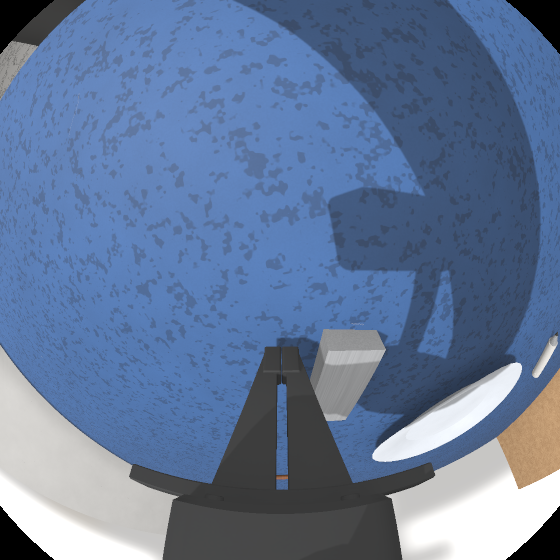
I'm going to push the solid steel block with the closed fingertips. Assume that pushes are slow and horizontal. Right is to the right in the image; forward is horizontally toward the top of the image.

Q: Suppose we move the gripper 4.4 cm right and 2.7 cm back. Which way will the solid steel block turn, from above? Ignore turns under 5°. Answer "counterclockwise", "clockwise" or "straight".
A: clockwise

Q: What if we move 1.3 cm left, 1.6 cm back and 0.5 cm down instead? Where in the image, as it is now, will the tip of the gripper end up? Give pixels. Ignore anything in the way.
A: [257, 366]
